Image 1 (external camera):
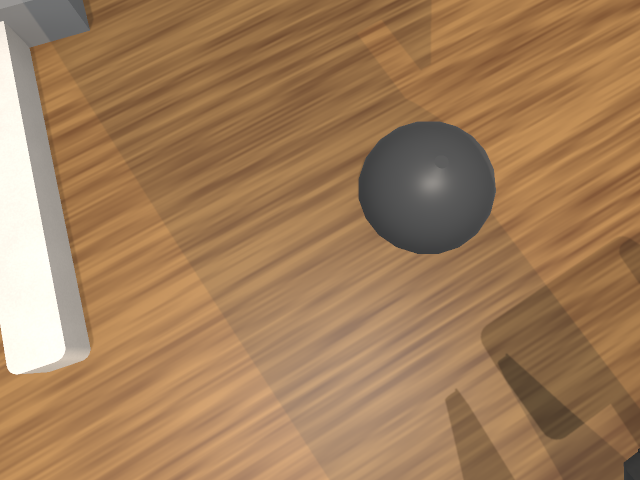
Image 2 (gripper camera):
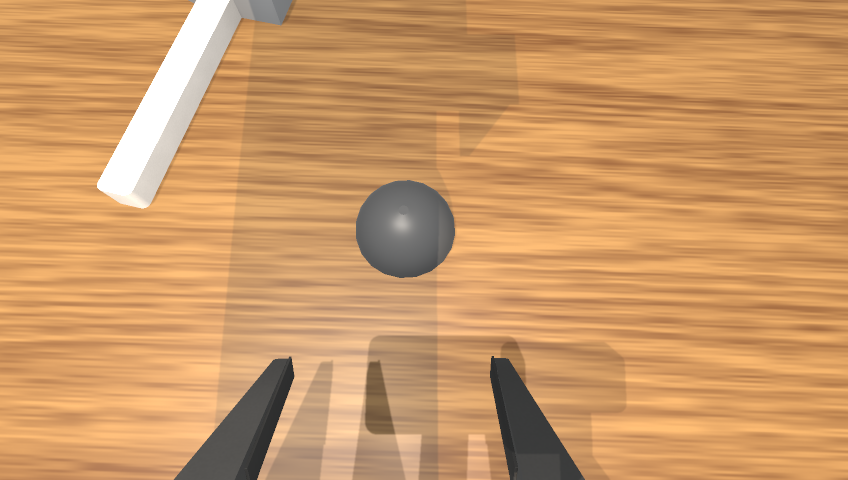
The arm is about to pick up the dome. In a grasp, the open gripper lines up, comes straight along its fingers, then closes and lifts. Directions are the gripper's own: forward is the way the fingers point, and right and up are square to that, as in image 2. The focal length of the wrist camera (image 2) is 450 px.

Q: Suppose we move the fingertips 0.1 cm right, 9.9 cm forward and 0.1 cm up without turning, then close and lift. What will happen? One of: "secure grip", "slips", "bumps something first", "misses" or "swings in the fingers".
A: slips
